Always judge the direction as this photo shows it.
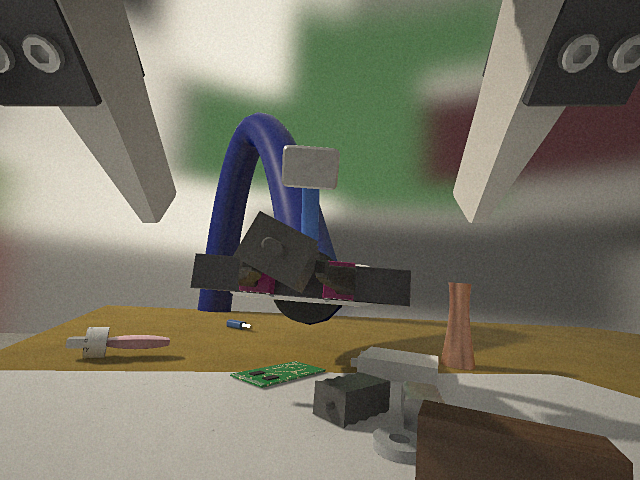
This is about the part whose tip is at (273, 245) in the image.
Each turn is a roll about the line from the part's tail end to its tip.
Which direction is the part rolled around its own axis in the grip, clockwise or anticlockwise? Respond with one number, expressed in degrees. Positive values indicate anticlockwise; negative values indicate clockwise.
-24
